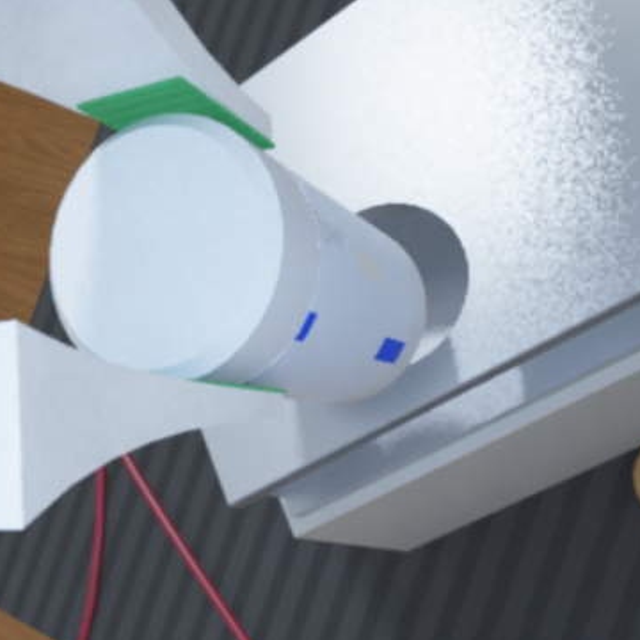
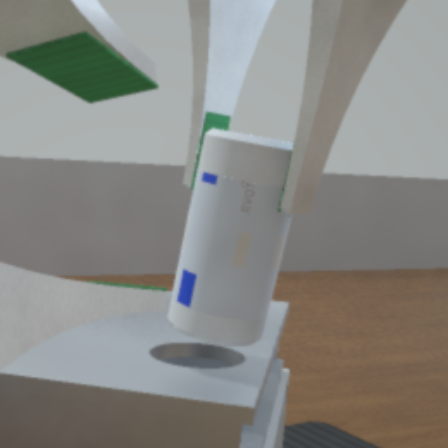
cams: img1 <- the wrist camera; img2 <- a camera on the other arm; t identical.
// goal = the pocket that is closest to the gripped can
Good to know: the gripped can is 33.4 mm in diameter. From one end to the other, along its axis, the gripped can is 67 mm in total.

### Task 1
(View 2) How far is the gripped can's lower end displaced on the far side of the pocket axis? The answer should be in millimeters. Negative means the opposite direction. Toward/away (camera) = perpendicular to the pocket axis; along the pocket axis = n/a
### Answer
-8
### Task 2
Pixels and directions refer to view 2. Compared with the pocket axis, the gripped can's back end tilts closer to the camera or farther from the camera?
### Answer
closer
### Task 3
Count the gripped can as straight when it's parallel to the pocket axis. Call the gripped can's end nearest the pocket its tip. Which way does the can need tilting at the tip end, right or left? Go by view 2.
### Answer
Right
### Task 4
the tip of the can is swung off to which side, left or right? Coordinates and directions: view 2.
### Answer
left
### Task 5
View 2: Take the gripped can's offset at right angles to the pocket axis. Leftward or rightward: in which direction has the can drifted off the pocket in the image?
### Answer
Rightward
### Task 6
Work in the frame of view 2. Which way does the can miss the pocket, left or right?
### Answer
right
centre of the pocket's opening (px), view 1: x=380, y=286
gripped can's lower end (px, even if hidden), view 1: x=341, y=315
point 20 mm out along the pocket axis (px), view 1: x=344, y=252
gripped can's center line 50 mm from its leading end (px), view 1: x=217, y=271
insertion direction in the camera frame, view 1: [0.47, 0.17, 0.87]
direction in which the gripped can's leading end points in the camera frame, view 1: [0.46, 0.01, 0.89]
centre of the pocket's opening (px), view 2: x=197, y=354
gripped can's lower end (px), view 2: x=213, y=330
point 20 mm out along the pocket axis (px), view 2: x=200, y=301
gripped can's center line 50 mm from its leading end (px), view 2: x=245, y=189
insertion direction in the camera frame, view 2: [-0.04, 0.98, 0.20]
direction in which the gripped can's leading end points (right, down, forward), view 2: [-0.17, 0.94, 0.28]
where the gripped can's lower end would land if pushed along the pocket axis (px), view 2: x=211, y=361
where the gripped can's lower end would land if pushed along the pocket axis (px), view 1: x=362, y=330
